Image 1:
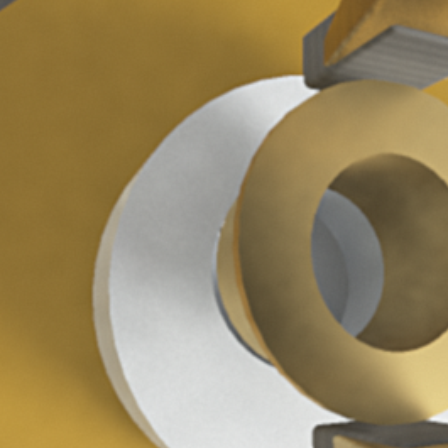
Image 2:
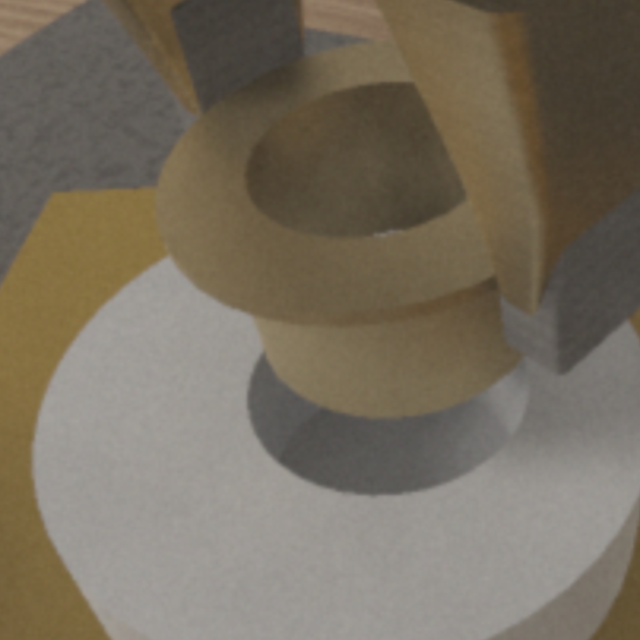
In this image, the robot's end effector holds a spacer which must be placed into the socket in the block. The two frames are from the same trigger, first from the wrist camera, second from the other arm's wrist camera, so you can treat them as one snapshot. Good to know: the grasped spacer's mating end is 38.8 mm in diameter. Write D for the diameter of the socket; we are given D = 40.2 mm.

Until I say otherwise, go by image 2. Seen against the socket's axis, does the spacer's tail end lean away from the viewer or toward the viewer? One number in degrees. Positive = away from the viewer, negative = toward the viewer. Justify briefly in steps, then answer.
If it were straight, the spacer would be seen about 48° from end-on
It's seen about 45° from end-on
Its tail end leans 48 - 45 = 3° toward the viewer, so its leading end points away from the viewer
Answer: -3
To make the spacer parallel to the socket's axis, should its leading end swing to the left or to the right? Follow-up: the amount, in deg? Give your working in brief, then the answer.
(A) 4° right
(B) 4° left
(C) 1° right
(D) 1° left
Leading end at (401, 304)
20 mm back along its center line: (378, 189)
If it were straight, that would be at (389, 182)
The difference has a component of 11.8 px to the left
At about 8.3 px/mm, that's 11.8 / 8.3 = 1.4 mm
Its tail end leans asin(1.4 / 20) = 4° that way, so its leading end points to the right
Answer: B
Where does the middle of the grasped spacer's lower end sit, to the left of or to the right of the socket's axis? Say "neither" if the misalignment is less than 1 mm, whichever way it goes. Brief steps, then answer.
Leading end at (401, 304), socket at (387, 382)
Gap along the axis ≈ 12.3 mm
Pushed straight in, it lands at (407, 367)
Its miss has a component of 21.4 px to the right
Scale that way ≈ 7.03 px/mm
Offset = 21.4 / 7.03 = 3.0 mm
Answer: right
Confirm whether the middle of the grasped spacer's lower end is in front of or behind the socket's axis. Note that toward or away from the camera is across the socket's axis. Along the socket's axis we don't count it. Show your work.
Image 2: leading end at (401, 304), socket at (387, 382)
Image 1: leading end at (315, 268), socket at (308, 274)
Let g be the gap along the axis, d the offset away from image 2's camera, and s the offset to the right in image 2
s ≈ 3.0 mm
In image 2 it looks 10.2 mm out along the axis: 0.69 g + 0.72 d - 0.01 s = 10.2
In image 1 it looks 1.5 mm out along the axis: 0.41 g - 0.7 d - 0.58 s = 1.5
Solving: g = 12.2 mm, d = 2.5 mm
Answer: behind
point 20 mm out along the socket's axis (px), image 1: (353, 264)
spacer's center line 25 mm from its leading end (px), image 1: (395, 253)
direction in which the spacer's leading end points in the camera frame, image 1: [-0.50, 0.02, 0.86]
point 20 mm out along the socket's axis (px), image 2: (374, 274)
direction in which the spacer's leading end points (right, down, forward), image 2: [0.12, 0.63, 0.77]
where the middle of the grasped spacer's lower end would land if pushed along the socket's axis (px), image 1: (290, 274)
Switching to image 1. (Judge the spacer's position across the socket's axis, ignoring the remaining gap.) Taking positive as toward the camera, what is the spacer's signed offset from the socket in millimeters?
+3.8 mm
